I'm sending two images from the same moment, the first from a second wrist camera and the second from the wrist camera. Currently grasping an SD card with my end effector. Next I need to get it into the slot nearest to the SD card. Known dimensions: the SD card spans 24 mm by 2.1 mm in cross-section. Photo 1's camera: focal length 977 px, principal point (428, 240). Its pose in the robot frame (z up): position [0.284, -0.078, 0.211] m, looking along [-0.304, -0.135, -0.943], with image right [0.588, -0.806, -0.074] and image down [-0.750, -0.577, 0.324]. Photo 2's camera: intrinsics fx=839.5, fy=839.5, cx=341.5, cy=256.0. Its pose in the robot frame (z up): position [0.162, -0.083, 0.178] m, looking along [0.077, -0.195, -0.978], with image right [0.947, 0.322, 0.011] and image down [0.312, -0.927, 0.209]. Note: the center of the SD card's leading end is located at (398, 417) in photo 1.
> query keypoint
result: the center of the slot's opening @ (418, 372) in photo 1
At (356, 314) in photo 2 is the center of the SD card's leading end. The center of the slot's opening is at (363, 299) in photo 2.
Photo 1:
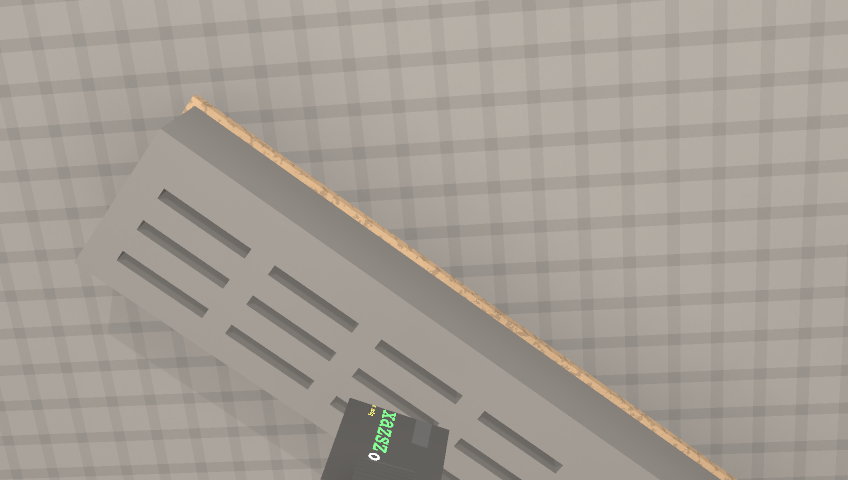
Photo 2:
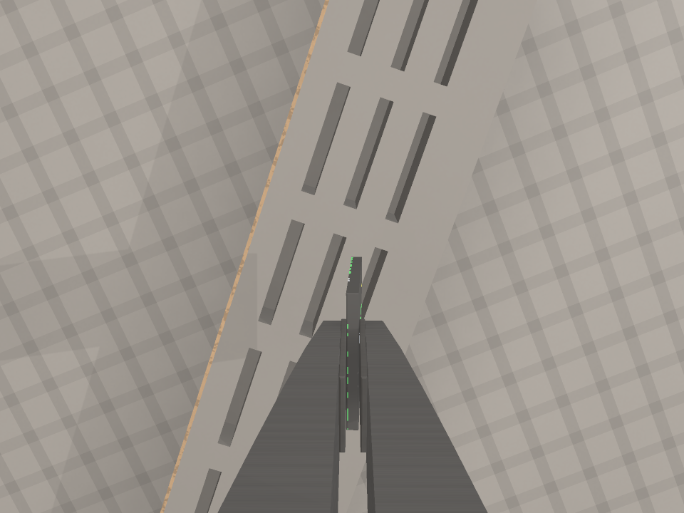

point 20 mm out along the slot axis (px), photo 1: (411, 411)
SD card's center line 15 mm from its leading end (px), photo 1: (388, 453)
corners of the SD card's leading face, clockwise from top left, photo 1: (349, 397), (449, 429), (446, 436), (347, 404)
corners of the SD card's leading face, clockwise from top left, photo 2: (351, 256), (361, 256), (361, 370), (351, 370)
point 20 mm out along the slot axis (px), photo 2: (367, 325)
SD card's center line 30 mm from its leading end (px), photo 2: (352, 359)
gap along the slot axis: 2.0 cm
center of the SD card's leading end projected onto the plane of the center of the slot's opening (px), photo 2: (354, 289)
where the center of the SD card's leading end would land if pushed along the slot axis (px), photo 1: (406, 376)
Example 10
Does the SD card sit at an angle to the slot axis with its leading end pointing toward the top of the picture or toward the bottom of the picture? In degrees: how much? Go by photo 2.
down, 1 deg
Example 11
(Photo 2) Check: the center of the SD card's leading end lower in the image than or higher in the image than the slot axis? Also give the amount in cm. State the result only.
higher, 0.2 cm
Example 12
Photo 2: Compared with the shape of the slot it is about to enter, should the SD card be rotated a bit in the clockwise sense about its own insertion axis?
Yes
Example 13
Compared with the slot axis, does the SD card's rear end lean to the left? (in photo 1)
yes
